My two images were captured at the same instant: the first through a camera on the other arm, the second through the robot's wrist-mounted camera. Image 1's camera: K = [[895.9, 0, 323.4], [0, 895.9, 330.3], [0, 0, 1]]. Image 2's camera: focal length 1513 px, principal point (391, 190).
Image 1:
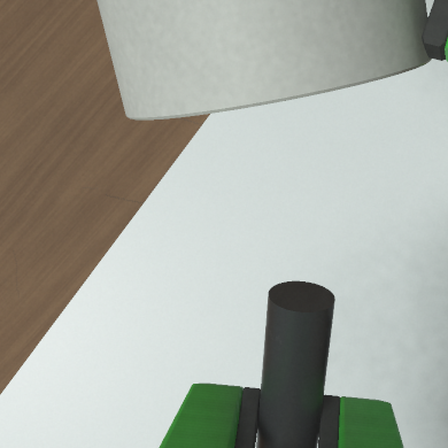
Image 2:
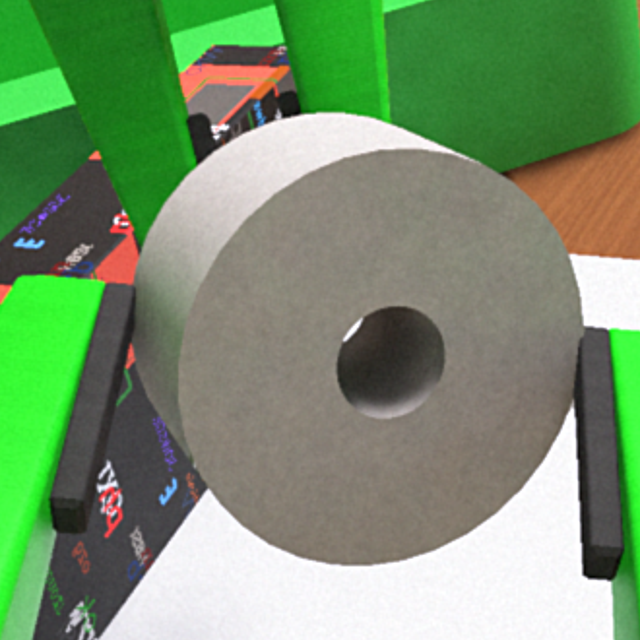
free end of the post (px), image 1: (301, 296)
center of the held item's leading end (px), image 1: (279, 86)
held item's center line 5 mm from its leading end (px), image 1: (270, 38)
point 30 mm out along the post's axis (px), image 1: (326, 48)
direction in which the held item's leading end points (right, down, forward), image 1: [0.18, 0.92, 0.34]
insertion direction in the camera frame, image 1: [-0.10, 0.87, 0.49]
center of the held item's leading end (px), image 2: (318, 302)
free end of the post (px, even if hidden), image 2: (277, 285)
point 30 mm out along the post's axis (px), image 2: (274, 355)
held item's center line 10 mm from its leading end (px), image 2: (359, 335)
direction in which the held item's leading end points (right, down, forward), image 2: [-0.37, -0.20, 0.91]
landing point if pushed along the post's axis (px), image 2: (314, 250)
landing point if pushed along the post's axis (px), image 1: (263, 302)

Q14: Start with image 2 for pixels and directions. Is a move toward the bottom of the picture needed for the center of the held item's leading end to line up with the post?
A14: yes

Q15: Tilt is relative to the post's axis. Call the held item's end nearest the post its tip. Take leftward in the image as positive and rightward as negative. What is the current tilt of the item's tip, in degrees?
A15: 18°

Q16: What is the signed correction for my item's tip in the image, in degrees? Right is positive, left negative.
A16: 18°

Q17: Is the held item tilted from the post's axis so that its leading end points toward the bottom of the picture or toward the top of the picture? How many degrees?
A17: 4° up

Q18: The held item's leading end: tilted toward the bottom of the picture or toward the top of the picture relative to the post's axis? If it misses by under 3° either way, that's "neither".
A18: up
